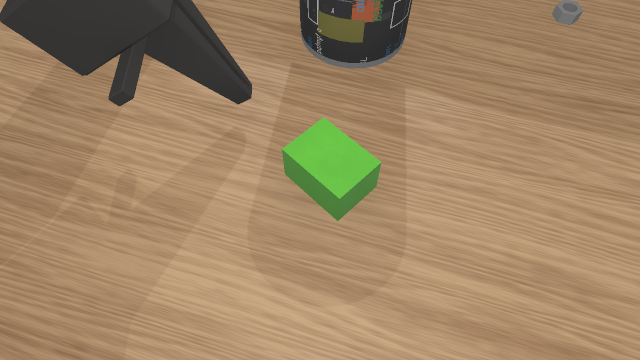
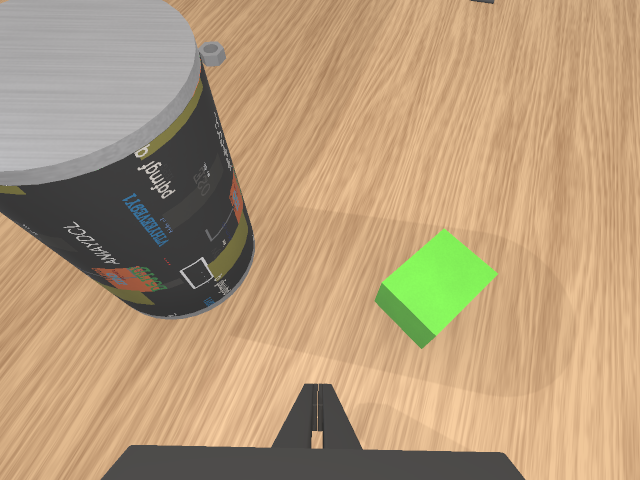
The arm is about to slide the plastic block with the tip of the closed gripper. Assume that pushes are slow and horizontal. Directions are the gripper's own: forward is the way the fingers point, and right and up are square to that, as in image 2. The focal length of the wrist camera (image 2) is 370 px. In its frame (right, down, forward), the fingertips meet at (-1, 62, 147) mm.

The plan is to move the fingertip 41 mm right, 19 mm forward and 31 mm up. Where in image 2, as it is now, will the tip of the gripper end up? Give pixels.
(411, 308)

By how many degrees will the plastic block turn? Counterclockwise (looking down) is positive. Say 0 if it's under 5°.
0

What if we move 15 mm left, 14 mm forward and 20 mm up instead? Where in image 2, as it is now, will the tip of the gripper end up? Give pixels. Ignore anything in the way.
(284, 334)

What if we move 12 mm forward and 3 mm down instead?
(318, 389)

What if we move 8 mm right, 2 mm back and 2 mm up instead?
(339, 393)

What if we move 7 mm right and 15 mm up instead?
(336, 359)
